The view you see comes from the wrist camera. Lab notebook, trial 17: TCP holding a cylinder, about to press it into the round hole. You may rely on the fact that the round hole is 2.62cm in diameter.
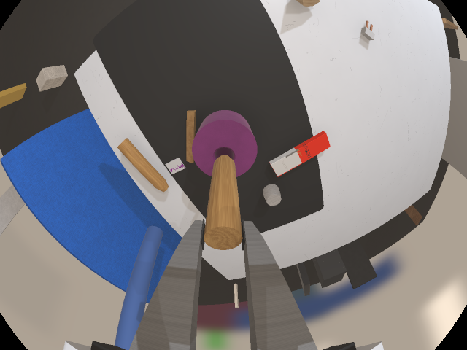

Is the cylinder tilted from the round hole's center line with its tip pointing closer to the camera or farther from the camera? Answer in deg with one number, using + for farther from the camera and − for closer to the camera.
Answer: 3.1

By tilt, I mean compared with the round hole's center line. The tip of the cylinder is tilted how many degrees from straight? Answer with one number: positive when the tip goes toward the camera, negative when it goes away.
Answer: -3.1°

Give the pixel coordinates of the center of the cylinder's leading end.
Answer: (224,160)

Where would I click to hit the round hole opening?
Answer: (224,157)

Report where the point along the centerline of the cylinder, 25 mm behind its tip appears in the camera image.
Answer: (224,169)

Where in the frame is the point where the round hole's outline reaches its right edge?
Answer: (233,157)

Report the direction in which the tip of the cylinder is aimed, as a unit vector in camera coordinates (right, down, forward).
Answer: [-0.03, -0.48, 0.88]

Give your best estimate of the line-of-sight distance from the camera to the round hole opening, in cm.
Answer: 22.5 cm

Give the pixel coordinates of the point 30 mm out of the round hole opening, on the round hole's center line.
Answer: (223,168)

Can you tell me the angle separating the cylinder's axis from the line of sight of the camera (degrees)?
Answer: 24.9

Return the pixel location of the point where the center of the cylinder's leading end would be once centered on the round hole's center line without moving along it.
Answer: (224,161)

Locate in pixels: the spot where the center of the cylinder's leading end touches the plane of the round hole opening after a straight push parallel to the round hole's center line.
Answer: (224,156)

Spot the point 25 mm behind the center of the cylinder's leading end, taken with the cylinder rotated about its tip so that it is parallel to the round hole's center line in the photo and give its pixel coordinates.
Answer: (224,170)
